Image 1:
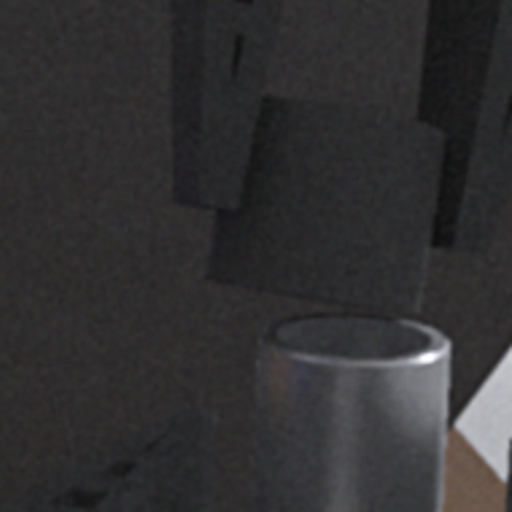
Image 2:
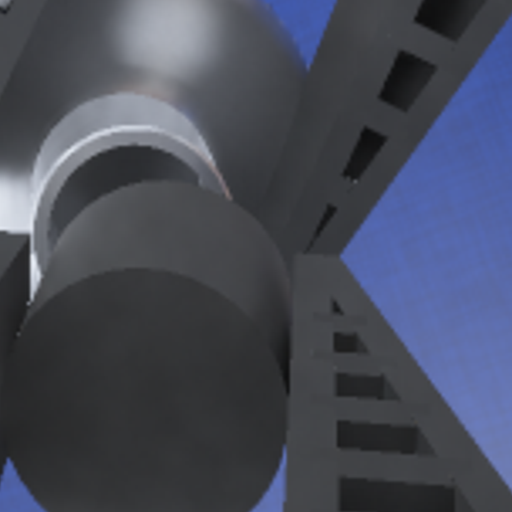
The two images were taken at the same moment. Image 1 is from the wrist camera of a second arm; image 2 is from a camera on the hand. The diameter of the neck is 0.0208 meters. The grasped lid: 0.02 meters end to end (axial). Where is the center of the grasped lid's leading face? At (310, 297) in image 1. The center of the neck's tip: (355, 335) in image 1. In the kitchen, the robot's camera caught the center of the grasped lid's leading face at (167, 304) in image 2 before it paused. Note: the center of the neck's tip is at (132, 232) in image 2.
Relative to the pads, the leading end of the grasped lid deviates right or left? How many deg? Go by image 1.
0 degrees

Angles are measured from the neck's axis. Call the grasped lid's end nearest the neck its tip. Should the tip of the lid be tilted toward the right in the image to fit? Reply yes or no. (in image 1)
yes

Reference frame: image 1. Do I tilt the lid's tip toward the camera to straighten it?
No.

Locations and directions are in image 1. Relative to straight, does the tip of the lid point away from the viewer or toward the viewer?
toward

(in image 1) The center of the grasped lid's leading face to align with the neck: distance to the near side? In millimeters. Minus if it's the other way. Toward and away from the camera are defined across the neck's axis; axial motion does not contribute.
4.8

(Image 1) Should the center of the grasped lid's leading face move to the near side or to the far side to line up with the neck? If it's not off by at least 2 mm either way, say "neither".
Near side
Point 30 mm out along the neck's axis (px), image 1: (369, 60)
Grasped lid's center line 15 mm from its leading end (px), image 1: (333, 164)
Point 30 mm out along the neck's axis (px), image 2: (152, 325)
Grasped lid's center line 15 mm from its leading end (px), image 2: (150, 379)
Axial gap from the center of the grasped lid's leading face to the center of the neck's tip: 2.9 mm
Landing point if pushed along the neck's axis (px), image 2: (165, 295)
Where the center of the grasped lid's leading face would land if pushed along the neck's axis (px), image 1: (309, 322)
